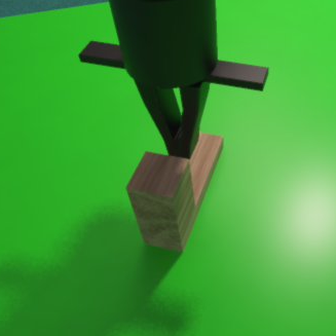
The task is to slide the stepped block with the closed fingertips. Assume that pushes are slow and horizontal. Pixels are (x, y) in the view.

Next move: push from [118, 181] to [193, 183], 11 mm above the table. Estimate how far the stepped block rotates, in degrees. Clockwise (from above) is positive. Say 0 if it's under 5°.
37

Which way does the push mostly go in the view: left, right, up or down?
right
